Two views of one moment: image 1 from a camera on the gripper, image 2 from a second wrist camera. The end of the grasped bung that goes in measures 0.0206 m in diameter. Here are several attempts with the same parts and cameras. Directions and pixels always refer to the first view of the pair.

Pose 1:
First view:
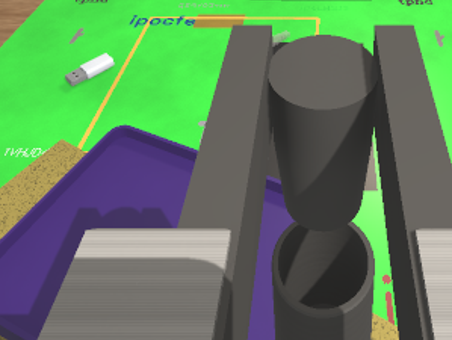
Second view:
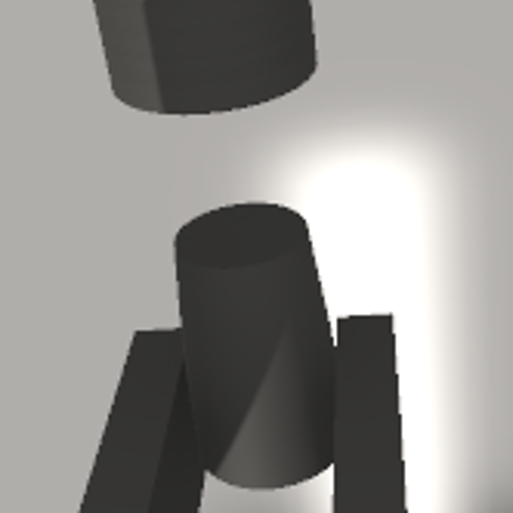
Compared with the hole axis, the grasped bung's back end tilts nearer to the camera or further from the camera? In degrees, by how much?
0.0 degrees

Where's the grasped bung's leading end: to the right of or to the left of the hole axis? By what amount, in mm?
0 mm

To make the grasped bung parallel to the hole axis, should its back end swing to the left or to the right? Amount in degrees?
0.0 degrees
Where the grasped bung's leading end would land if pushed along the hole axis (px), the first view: (323,259)

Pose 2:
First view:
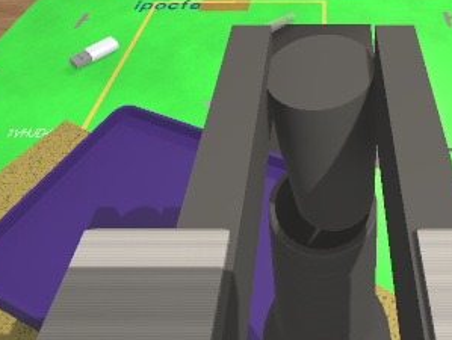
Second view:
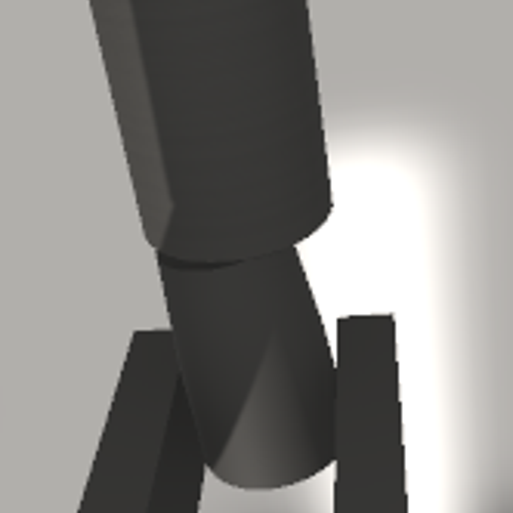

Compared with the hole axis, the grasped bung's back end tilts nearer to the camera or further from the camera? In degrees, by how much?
0.1 degrees nearer

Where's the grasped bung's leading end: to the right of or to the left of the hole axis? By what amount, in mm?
3 mm right

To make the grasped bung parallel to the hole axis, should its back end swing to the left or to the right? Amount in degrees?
4.4 degrees right
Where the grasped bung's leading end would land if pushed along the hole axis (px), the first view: (335,201)

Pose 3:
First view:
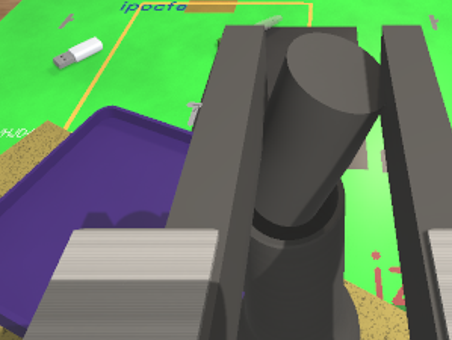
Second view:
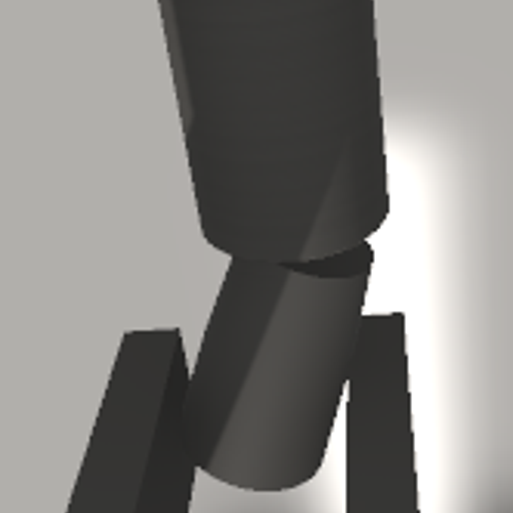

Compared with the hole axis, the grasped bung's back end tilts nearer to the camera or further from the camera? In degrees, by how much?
2.7 degrees nearer

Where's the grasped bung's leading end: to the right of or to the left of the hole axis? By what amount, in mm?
2 mm left

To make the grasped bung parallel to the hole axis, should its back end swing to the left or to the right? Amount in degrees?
20.5 degrees left
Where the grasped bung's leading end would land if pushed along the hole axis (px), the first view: (283,198)

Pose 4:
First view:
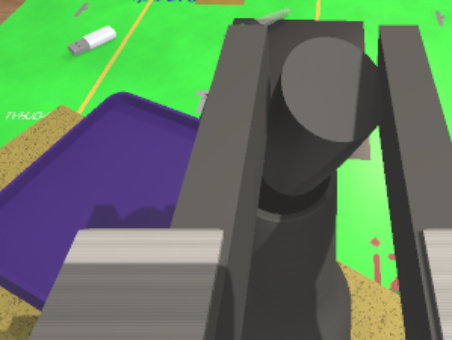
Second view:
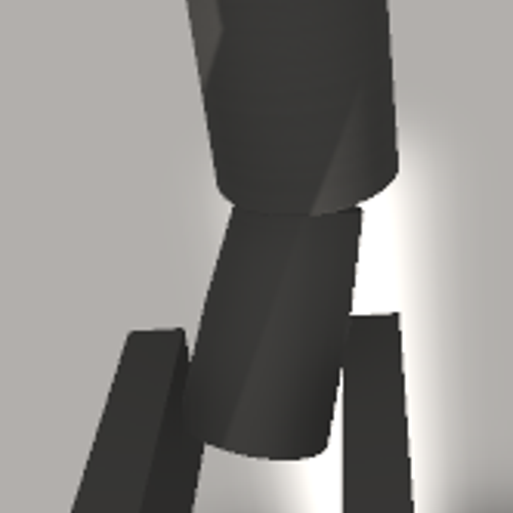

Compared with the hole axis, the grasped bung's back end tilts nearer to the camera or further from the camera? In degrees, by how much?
21.3 degrees nearer

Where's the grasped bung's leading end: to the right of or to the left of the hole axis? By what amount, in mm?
1 mm right

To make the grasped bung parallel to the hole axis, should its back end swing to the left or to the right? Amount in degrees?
15.0 degrees left
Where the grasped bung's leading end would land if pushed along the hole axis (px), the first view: (292,167)

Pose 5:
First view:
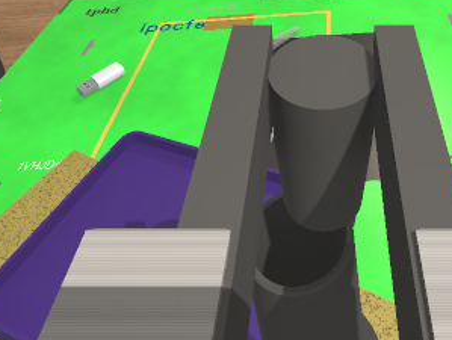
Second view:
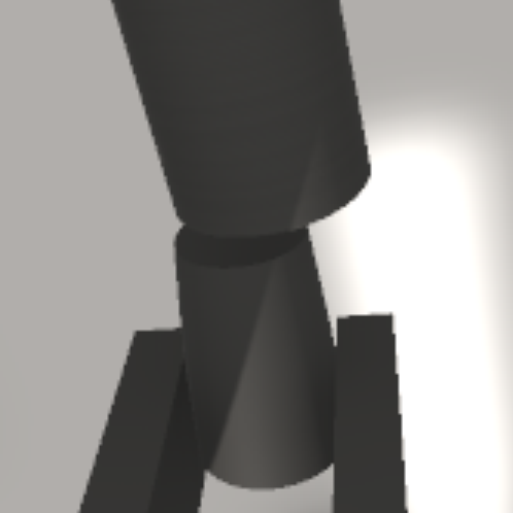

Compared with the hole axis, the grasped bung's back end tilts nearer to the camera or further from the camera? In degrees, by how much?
1.2 degrees nearer

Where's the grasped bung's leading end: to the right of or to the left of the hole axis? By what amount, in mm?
7 mm right

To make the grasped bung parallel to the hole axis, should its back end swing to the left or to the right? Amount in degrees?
5.2 degrees left
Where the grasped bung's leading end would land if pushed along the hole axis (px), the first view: (326,217)

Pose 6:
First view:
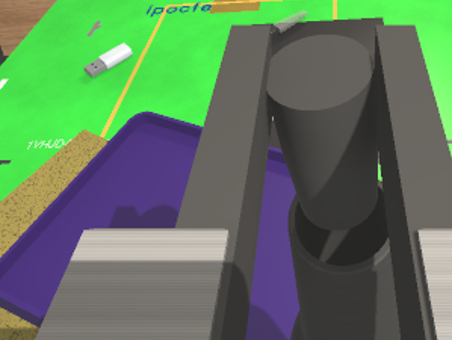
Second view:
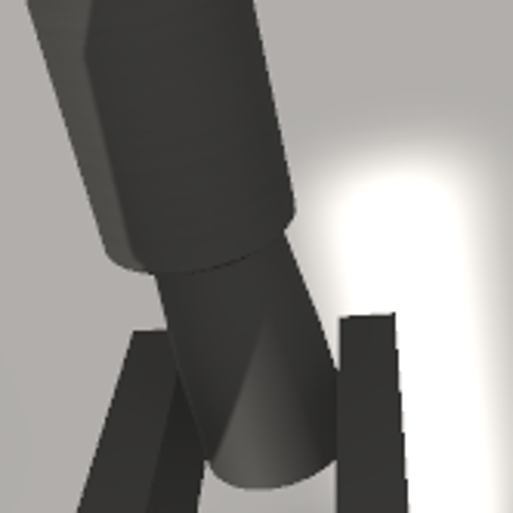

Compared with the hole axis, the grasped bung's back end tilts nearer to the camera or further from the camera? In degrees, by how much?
1.0 degrees further

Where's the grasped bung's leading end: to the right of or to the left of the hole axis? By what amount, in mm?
1 mm left

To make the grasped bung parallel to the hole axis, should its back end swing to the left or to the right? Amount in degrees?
3.2 degrees right
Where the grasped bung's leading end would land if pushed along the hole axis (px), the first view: (339,202)
